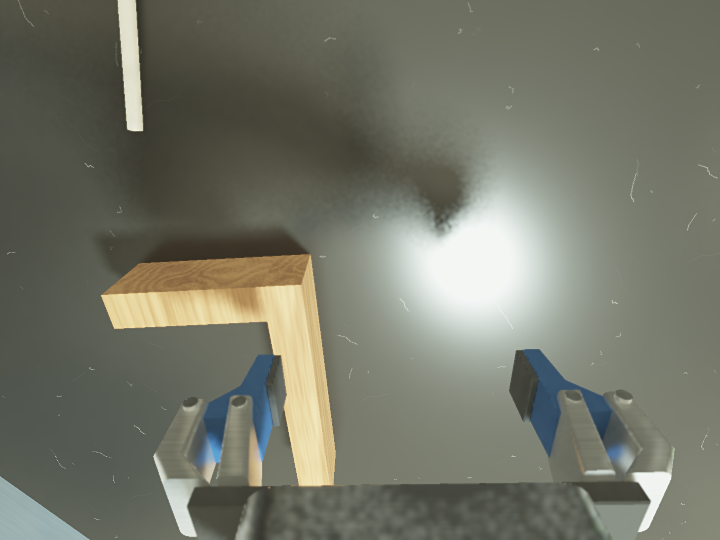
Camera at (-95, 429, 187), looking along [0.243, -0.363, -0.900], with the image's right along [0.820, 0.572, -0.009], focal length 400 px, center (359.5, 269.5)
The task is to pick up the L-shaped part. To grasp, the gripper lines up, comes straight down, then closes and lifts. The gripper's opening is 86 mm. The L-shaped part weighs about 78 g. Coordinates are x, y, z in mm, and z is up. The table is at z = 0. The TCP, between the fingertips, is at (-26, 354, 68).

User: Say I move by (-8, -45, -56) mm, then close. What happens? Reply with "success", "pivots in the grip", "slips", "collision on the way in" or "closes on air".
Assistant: success

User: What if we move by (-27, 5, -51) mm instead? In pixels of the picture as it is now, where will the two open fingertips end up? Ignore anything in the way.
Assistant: (259, 269) and (441, 264)

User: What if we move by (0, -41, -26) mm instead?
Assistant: (250, 394) and (431, 391)

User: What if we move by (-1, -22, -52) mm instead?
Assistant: (279, 333) and (445, 330)

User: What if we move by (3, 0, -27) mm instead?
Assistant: (300, 336) and (495, 332)

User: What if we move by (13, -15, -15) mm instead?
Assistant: (298, 387) and (497, 383)

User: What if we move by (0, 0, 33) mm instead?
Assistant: (264, 448) and (548, 444)

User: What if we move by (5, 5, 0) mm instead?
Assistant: (302, 373) and (530, 368)

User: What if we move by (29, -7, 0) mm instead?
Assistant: (337, 419) and (551, 415)
